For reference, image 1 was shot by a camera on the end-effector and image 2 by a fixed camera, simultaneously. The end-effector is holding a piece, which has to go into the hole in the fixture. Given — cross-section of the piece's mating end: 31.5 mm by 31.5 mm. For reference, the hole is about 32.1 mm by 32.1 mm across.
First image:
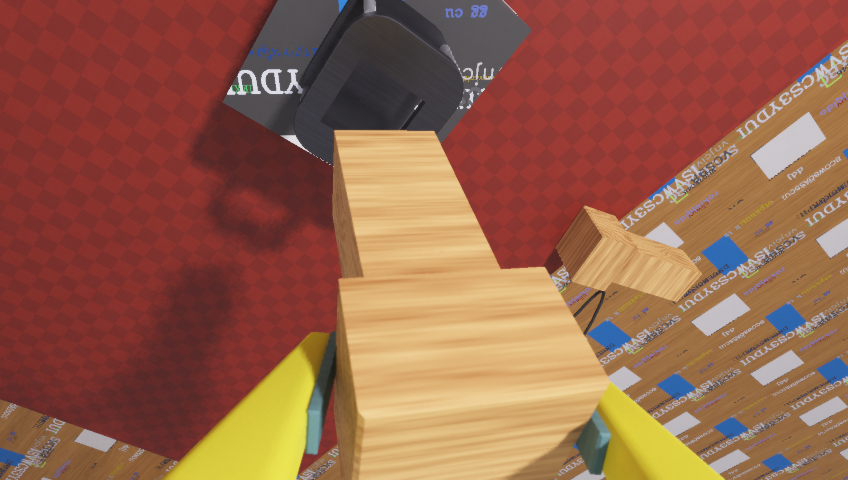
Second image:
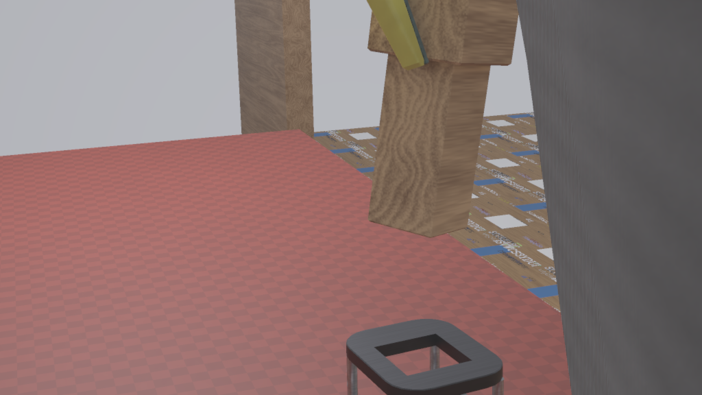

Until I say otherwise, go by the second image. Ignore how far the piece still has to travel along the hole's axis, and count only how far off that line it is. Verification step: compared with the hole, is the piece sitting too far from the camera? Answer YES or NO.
YES
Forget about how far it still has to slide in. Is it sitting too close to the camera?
No
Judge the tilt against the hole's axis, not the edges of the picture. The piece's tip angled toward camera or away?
toward
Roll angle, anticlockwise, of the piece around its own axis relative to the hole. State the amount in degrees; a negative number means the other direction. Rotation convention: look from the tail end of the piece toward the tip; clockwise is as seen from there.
30
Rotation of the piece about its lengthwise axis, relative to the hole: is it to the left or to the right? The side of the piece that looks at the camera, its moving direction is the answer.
Right
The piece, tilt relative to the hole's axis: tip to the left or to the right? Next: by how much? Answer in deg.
Left, 7°
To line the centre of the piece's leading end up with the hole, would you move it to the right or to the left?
Right
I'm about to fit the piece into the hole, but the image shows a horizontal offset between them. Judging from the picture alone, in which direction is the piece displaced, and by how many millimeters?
Left, 1.8 mm.
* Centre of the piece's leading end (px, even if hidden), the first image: (380, 172)
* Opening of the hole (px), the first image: (372, 111)
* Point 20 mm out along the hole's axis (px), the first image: (373, 131)
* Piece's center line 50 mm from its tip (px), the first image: (411, 275)
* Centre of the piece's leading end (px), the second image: (417, 225)
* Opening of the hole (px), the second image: (422, 353)
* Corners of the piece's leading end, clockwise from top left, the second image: (370, 221), (406, 213), (464, 228), (430, 238)
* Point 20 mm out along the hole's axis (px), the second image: (422, 311)
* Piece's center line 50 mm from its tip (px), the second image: (433, 110)
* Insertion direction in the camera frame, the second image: [0.02, 0.96, 0.28]
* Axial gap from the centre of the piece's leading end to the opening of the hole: 59.2 mm
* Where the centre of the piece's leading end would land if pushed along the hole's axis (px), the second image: (418, 351)
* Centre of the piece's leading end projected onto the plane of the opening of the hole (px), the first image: (376, 105)
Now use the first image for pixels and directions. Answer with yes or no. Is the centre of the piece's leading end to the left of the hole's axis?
No
